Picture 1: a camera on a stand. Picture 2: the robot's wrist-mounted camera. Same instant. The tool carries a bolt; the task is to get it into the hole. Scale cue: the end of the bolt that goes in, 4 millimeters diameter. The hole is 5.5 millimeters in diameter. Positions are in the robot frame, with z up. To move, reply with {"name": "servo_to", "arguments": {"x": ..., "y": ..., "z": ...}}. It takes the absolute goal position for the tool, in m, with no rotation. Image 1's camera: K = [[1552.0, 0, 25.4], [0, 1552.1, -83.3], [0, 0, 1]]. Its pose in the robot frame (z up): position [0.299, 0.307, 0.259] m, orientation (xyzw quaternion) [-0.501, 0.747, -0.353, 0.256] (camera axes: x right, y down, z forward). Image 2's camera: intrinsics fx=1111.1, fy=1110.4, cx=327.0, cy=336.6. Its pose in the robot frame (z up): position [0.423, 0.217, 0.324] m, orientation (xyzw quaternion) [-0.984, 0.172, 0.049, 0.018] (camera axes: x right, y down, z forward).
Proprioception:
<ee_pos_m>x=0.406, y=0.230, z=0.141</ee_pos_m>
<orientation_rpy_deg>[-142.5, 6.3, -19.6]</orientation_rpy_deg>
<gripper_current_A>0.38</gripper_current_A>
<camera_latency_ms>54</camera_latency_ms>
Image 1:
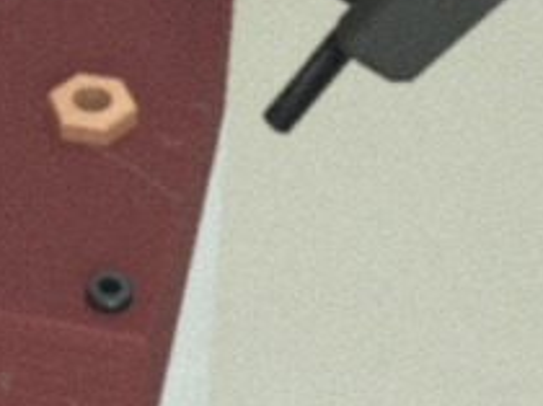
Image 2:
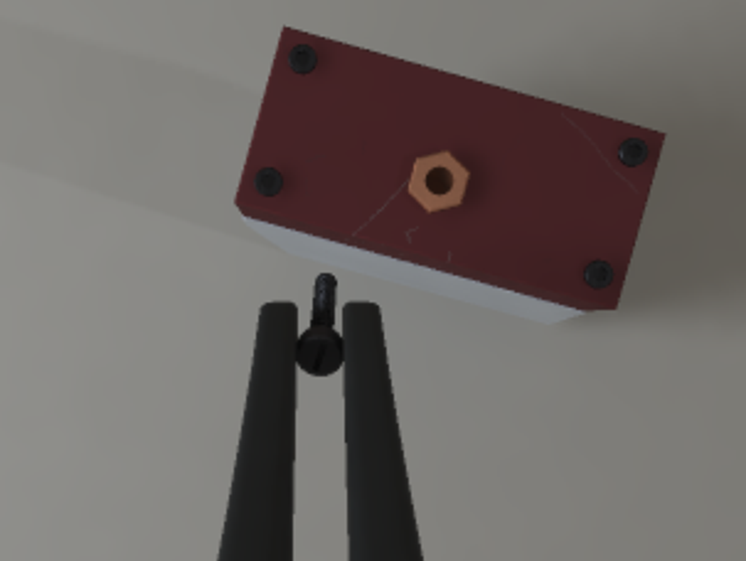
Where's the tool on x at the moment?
0.406
